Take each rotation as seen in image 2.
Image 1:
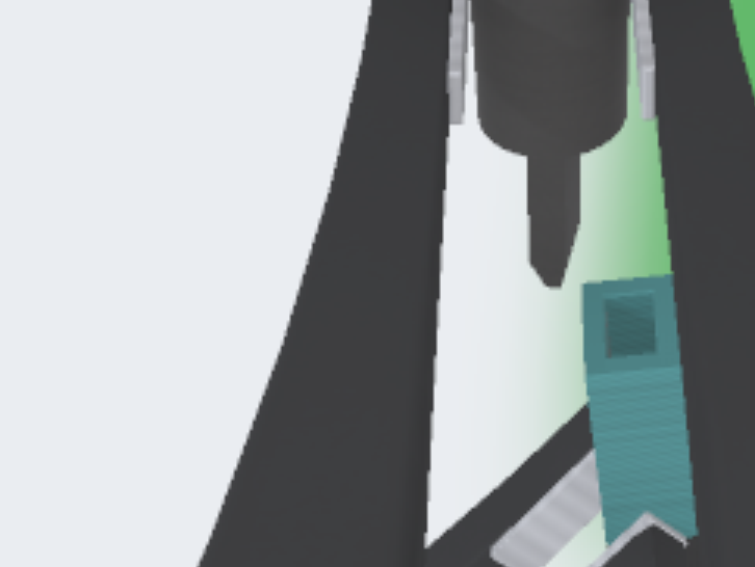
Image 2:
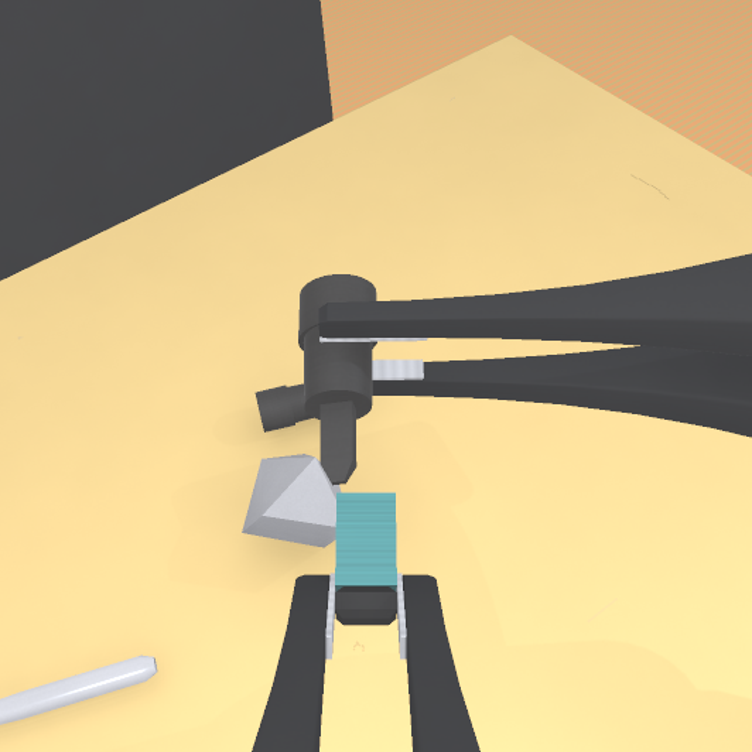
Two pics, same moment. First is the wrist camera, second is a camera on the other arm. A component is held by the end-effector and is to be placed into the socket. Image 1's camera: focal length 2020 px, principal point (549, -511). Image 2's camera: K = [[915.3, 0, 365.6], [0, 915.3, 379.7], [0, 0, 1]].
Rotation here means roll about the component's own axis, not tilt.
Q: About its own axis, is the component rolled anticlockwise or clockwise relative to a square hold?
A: anticlockwise
